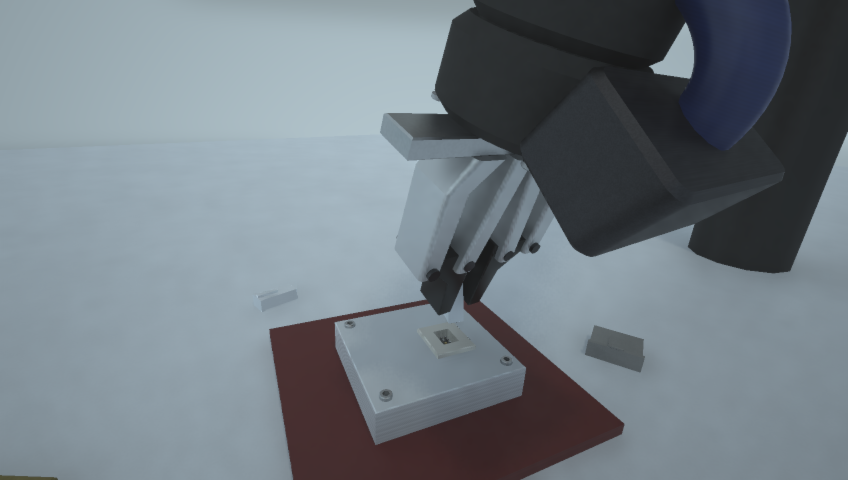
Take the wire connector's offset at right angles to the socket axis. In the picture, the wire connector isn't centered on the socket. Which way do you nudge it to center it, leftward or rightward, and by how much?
Leftward, 2.3 mm

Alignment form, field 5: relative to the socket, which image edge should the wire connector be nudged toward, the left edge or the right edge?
Left edge

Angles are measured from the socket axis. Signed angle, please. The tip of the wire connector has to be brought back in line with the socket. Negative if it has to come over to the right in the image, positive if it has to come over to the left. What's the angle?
5.4°

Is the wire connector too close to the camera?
No.

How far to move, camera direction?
3.3 mm toward the camera.

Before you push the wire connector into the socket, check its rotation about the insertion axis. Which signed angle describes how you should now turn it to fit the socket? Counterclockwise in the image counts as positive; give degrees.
+11.6°

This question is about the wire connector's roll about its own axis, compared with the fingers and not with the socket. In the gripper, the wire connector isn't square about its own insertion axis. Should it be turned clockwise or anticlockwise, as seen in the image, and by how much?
anticlockwise, 21.8°

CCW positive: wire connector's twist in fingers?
-21.8°
